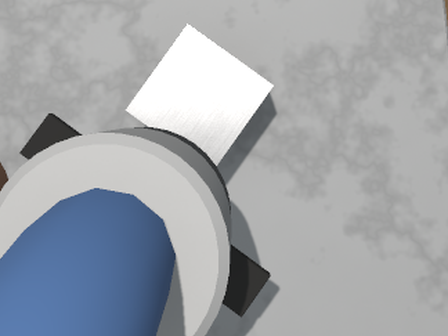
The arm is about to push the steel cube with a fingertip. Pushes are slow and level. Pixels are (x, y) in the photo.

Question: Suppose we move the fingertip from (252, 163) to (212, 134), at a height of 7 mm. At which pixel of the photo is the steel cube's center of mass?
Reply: (202, 98)

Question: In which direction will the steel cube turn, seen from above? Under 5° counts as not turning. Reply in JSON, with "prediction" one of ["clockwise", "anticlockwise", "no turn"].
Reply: {"prediction": "clockwise"}
